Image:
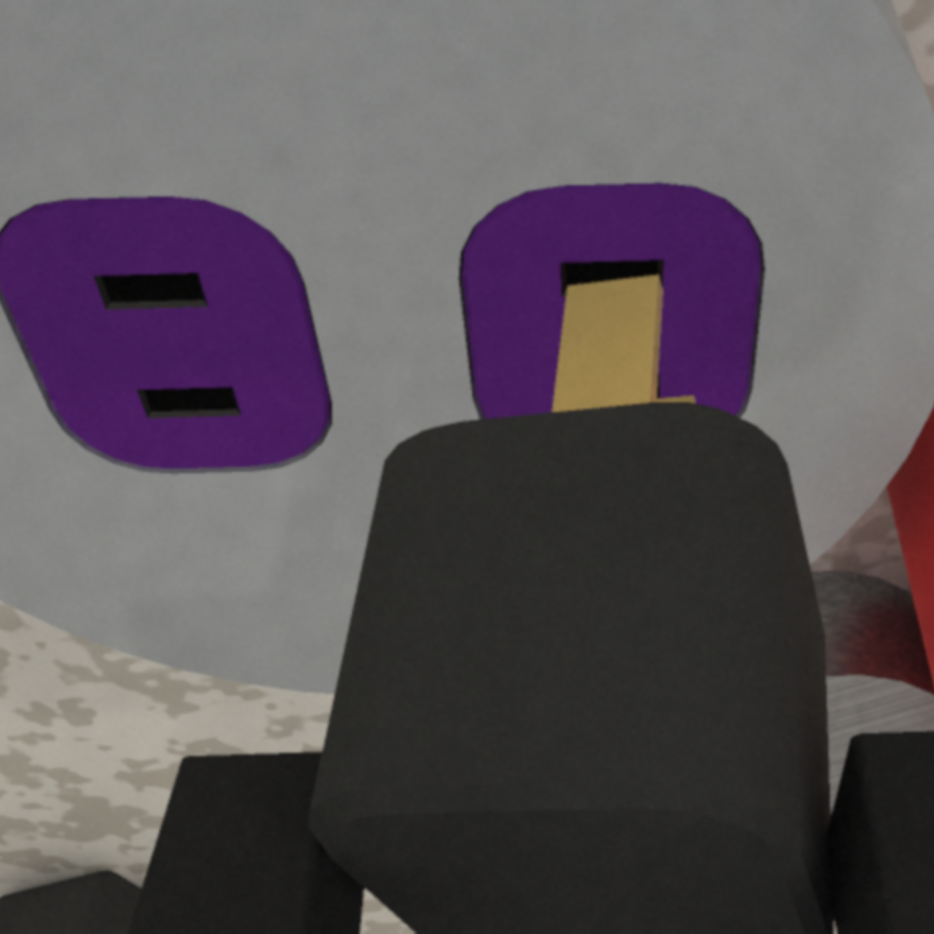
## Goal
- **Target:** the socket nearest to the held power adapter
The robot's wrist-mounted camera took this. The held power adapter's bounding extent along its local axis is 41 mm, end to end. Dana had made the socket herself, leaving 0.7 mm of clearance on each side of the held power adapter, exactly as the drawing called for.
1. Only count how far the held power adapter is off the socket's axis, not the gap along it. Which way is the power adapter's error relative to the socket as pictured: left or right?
Right
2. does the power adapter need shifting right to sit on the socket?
no
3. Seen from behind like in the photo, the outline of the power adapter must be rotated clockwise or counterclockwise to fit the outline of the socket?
clockwise
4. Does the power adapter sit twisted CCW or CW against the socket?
It sits twisted 13° CCW.
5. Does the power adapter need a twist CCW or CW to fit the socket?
It needs a 13° twist CW.
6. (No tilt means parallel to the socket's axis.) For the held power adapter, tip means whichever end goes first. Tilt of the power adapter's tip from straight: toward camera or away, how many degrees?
Toward, 6°
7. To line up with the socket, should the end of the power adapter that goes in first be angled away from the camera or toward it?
away
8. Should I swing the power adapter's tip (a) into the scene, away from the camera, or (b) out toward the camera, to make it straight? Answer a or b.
a
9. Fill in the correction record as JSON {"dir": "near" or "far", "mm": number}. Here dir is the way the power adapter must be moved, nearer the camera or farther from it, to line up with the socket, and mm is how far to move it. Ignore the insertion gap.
{"dir": "far", "mm": 11.5}
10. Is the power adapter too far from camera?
No
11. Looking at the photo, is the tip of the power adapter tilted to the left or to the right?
To the right.
